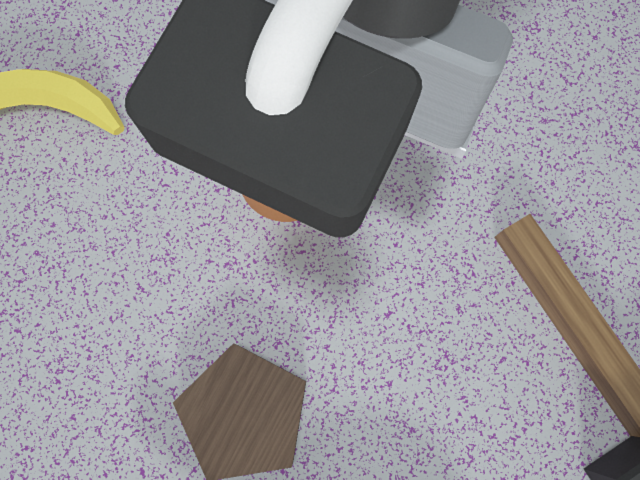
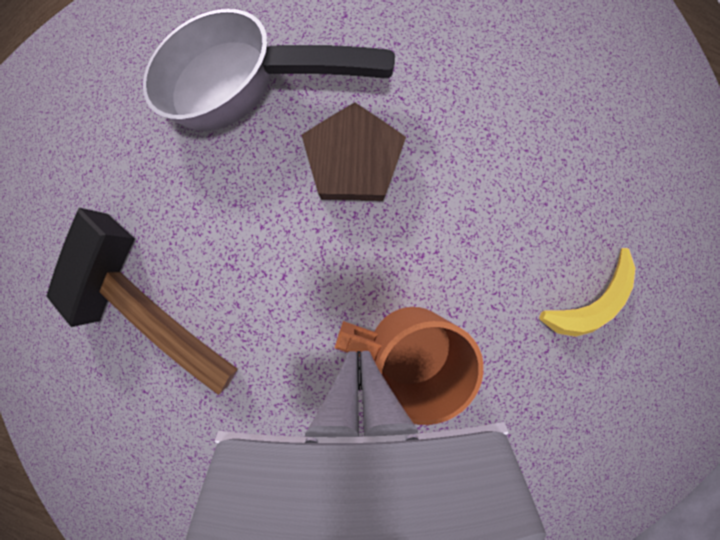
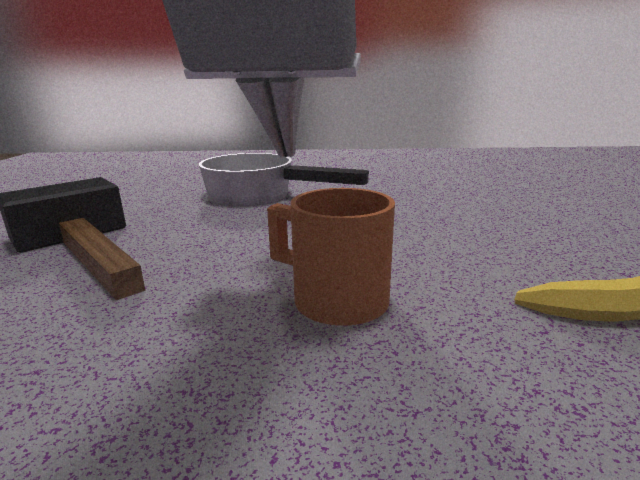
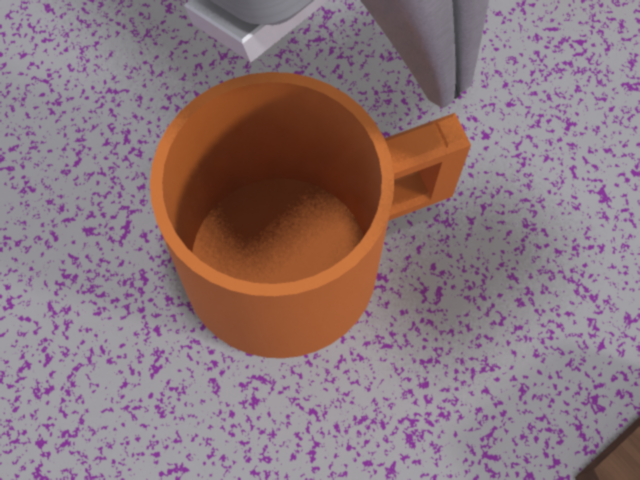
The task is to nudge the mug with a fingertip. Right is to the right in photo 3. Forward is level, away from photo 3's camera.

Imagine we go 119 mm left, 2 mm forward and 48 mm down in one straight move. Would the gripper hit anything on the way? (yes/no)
no
